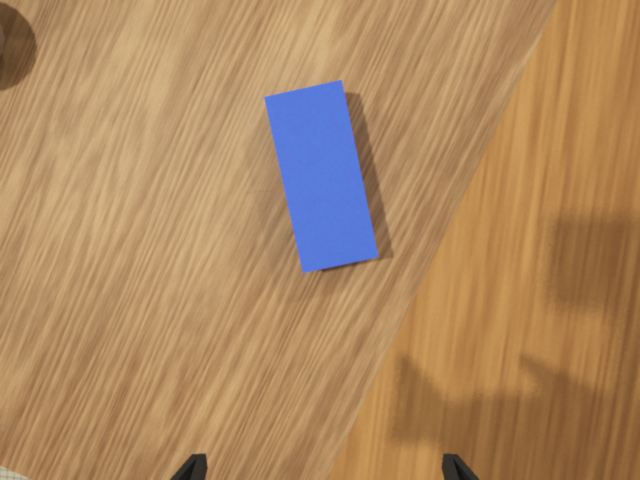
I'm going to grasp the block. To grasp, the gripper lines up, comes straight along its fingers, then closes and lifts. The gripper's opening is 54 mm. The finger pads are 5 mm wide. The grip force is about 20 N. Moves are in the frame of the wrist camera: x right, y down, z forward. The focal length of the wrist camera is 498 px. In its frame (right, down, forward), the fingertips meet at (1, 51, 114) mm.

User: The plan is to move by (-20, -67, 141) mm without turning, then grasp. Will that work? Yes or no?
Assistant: No

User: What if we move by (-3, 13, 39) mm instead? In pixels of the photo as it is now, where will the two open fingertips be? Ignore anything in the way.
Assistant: (225, 446) and (401, 446)

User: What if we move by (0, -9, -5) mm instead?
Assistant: (202, 430) and (447, 430)

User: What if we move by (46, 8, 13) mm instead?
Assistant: (397, 471) and (609, 471)

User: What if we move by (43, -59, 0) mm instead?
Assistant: (394, 202) and (630, 201)

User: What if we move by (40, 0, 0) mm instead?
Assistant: (379, 460) and (615, 460)

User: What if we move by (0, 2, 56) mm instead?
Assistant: (244, 395) and (402, 395)
